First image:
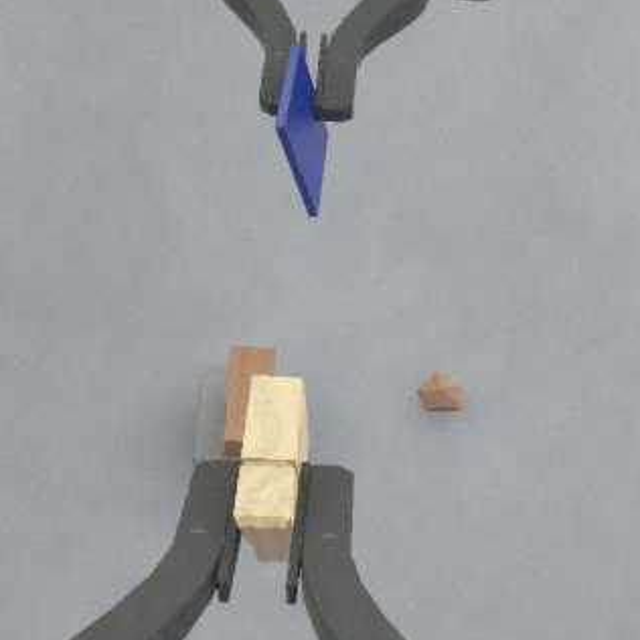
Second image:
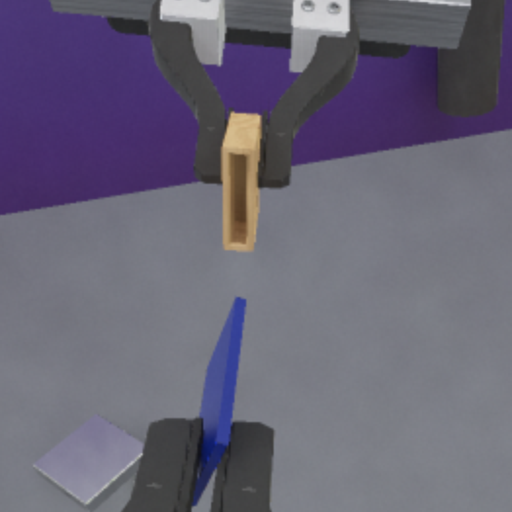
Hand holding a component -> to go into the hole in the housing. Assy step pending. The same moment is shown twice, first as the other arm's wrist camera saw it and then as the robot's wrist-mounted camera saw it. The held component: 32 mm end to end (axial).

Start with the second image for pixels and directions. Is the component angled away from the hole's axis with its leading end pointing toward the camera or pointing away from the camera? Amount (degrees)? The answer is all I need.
toward, 10°
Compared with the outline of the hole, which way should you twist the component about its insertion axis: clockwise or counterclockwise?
Twist it counterclockwise.
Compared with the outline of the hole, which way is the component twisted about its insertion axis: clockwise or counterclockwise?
It's twisted clockwise.
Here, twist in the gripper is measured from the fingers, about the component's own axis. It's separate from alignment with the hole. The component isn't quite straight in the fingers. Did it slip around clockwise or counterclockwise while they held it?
It slipped around clockwise, 16 degrees.
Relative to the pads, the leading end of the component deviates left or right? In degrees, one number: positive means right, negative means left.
1
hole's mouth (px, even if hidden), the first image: x=283, y=412
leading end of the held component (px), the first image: x=297, y=175
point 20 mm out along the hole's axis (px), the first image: x=293, y=316
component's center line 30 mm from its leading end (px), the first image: x=310, y=95
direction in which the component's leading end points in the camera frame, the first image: [0.00, 0.81, -0.59]
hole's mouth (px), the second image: x=238, y=202
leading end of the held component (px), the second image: x=225, y=335
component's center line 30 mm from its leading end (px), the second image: x=206, y=466
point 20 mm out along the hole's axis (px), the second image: x=231, y=241
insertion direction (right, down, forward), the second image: [-0.02, -0.64, 0.77]
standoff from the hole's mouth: 55 mm
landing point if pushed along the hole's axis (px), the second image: x=247, y=203
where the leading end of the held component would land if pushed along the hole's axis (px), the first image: x=270, y=412
